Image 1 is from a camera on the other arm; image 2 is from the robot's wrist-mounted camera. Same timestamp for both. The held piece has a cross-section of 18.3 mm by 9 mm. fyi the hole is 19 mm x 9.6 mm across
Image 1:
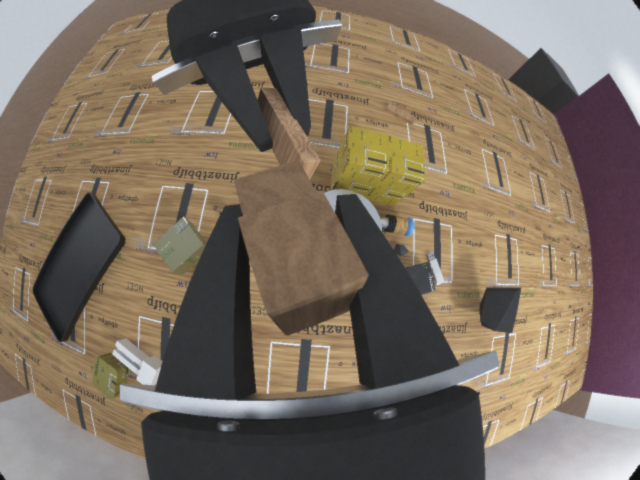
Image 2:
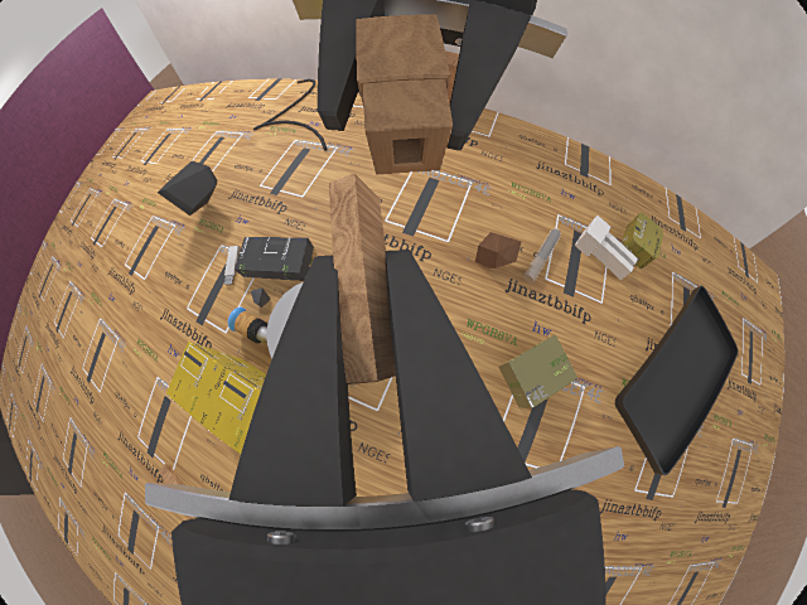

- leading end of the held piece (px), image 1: (305, 174)
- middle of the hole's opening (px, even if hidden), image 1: (272, 198)
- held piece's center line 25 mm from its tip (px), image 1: (285, 137)
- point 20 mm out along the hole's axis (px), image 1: (260, 167)
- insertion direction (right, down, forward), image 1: [0.38, 0.80, -0.47]
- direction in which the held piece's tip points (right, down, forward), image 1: [0.43, 0.86, -0.28]
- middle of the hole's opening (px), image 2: (408, 153)
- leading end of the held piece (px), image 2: (355, 189)
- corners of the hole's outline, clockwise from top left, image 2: (392, 141), (425, 139), (422, 164), (394, 166)
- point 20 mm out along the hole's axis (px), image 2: (414, 212)
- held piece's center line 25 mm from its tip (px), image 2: (362, 262)
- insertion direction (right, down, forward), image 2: [-0.08, -1.00, -0.02]
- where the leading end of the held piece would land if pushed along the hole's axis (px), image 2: (354, 162)
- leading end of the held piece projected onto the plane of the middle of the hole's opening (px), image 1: (313, 190)

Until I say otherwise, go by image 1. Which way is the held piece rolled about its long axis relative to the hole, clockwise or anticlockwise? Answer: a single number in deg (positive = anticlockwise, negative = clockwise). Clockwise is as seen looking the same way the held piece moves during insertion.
18

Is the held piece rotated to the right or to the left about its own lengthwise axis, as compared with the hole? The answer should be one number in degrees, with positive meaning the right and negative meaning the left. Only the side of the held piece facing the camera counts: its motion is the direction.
18

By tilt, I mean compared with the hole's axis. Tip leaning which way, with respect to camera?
Away from the camera.

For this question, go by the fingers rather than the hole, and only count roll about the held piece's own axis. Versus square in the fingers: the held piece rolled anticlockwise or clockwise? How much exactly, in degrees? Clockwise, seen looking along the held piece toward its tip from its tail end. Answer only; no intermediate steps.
anticlockwise, 23°

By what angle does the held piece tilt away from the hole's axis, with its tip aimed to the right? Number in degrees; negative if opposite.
1

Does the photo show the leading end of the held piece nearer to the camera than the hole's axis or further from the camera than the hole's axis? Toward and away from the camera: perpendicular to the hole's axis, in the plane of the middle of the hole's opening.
further

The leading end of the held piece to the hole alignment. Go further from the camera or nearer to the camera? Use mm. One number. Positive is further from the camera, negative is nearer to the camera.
-6.4

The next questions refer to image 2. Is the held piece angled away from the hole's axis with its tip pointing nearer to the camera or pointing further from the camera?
further

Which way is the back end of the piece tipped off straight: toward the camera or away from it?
The back end is tipped toward the camera.

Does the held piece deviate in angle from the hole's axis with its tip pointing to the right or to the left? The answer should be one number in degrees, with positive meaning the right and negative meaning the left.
-3

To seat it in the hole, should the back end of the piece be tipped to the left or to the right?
left
